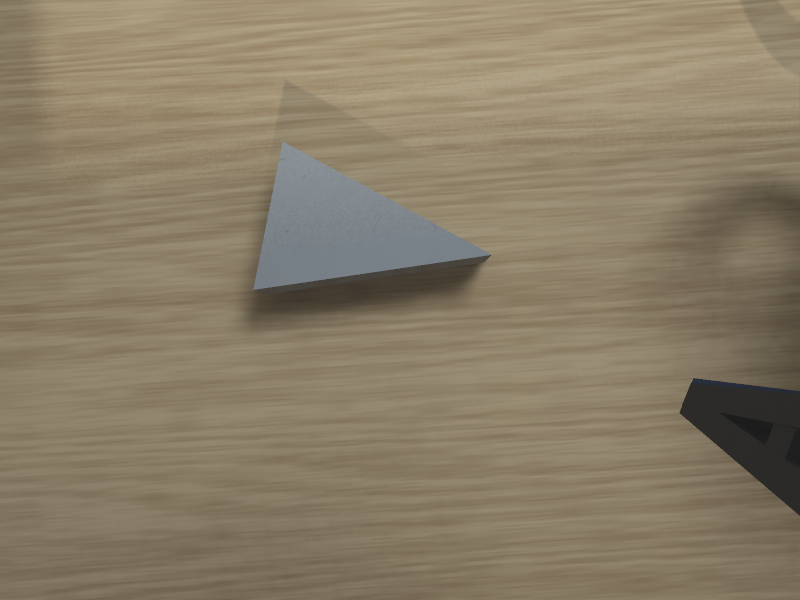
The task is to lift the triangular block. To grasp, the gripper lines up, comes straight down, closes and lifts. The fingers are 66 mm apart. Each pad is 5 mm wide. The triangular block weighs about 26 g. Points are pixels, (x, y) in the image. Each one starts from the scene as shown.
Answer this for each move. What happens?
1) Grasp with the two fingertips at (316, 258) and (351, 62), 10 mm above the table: A finger hits the triangular block on the way in.
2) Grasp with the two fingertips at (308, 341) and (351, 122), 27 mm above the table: The fingers miss it, and close on air.
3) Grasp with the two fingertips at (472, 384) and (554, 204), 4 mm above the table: The fingers miss it, and close on air.
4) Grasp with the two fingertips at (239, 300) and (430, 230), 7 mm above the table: A finger hits the triangular block on the way in.
